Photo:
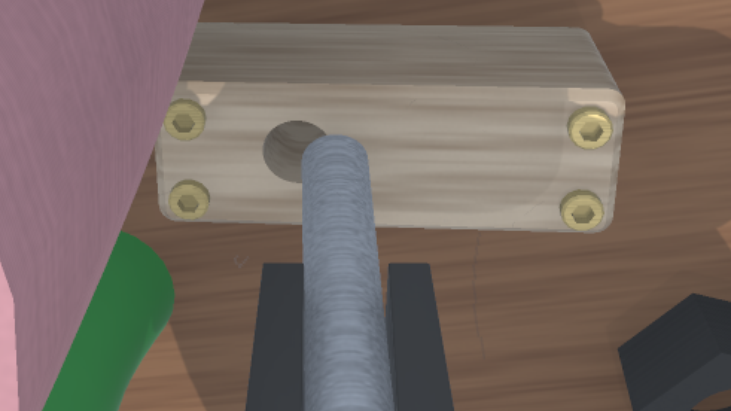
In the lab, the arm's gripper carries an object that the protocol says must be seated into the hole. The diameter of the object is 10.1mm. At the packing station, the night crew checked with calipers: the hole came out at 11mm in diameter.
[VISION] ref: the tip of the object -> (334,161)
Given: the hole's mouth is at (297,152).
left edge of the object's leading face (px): (301,159)
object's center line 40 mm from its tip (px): (347,376)
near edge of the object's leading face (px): (338,134)
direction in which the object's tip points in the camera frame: [0.00, -0.48, 0.88]
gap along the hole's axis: 3.8 mm
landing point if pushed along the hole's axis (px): (335,149)
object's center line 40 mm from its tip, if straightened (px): (324,336)

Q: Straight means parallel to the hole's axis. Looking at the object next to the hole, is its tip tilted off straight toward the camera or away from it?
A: Its tip is tilted off toward the camera.

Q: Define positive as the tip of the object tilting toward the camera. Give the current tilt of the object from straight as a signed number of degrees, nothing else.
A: 8.3

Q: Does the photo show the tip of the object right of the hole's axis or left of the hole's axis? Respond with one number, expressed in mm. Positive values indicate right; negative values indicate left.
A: 5.8

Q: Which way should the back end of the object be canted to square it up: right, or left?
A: It should be canted left.

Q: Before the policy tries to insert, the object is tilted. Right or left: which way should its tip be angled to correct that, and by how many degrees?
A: Right, 4.6 degrees

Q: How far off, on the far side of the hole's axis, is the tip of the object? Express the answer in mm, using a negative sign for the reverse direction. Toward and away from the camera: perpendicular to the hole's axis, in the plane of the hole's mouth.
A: -1.2

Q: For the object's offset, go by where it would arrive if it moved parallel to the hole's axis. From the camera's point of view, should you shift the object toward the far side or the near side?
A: The far side
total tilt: 9.5 deg
